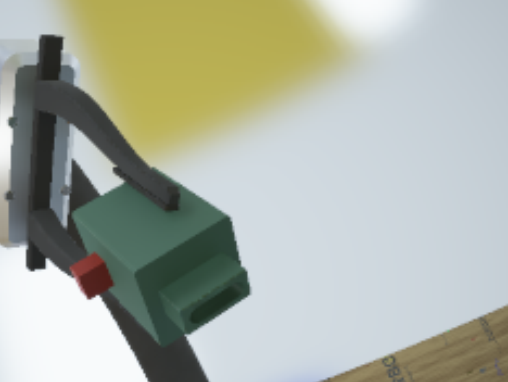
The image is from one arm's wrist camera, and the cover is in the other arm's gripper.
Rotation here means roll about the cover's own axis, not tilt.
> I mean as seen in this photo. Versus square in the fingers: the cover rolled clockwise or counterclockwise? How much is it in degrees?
Counterclockwise, 25 degrees
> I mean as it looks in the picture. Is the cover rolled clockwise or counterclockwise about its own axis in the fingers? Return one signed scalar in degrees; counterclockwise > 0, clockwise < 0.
25
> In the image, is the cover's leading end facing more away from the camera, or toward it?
Toward
